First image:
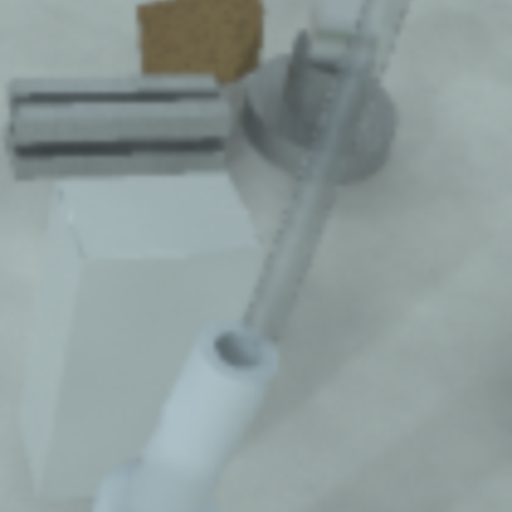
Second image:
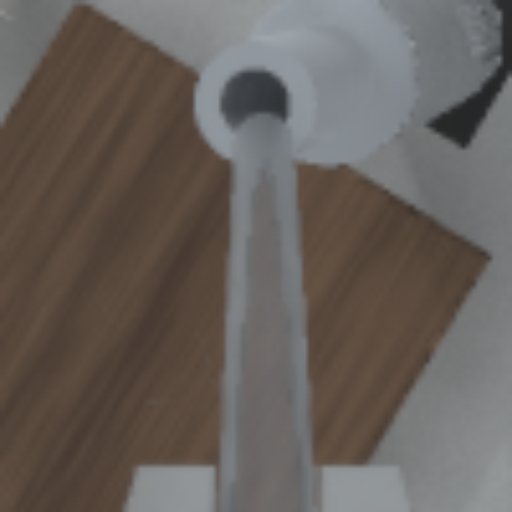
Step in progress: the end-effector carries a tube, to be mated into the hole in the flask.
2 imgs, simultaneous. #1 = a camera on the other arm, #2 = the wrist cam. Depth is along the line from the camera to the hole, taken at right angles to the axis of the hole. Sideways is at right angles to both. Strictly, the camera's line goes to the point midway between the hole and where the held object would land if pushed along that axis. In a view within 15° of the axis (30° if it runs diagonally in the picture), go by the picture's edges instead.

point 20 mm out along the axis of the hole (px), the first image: (289, 241)
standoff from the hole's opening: 2.1 mm
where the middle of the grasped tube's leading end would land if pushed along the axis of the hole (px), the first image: (255, 341)
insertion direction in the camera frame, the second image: [0.22, 0.01, 0.98]
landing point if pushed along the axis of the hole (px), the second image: (268, 140)
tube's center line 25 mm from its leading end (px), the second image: (264, 215)
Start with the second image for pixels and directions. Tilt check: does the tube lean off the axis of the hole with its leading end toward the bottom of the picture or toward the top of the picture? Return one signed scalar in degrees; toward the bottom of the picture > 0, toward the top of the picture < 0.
-8.2
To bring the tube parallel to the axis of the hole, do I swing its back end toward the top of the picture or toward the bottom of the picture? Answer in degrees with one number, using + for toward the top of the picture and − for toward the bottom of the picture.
8.2
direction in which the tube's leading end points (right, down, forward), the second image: [0.00, -0.13, 0.99]
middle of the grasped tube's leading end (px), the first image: (260, 330)
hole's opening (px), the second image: (255, 103)
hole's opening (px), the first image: (238, 350)
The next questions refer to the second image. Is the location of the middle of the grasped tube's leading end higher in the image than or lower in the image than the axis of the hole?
lower
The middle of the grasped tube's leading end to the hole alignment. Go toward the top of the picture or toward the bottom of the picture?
up
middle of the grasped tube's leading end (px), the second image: (263, 142)
